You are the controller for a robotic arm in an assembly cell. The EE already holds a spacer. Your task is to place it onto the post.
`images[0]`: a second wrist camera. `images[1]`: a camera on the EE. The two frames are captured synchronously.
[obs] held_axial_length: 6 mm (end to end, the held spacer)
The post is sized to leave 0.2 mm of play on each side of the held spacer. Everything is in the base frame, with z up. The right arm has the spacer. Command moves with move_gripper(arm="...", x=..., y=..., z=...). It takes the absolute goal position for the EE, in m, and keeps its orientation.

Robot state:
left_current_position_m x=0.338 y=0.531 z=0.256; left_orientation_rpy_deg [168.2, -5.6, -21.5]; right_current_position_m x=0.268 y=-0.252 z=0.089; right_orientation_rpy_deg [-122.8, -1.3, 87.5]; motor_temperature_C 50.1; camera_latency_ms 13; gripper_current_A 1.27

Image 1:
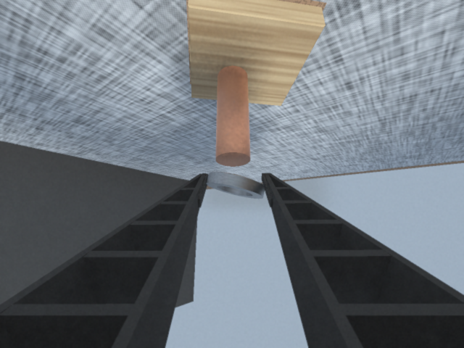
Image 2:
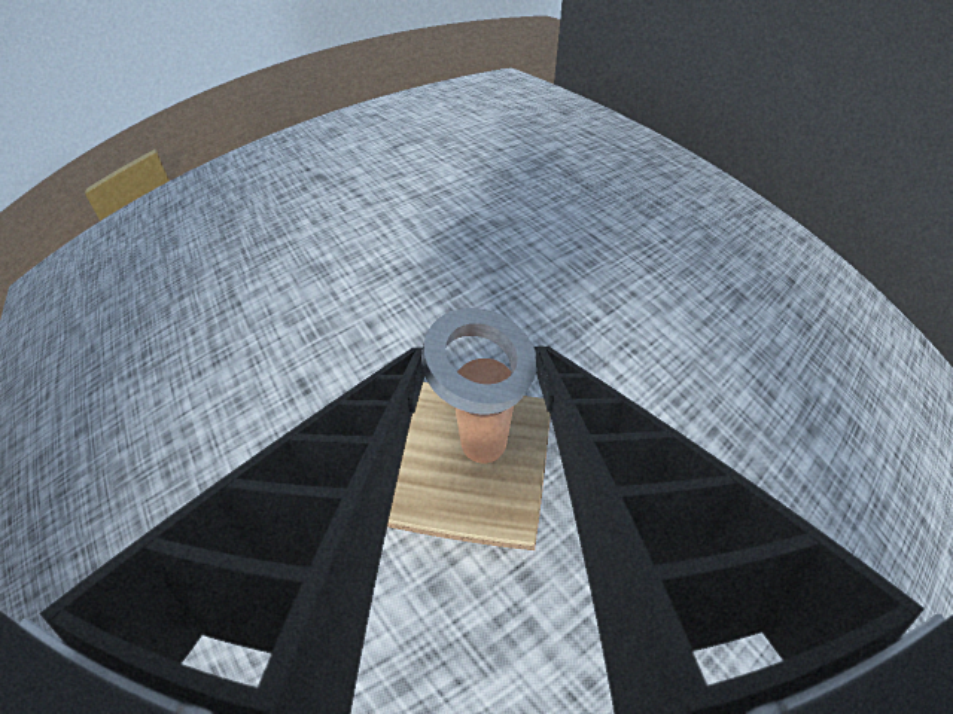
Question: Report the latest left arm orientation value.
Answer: [168.2, -5.6, -21.5]

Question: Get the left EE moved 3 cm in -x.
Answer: move_gripper(arm="left", x=0.308, y=0.531, z=0.256)
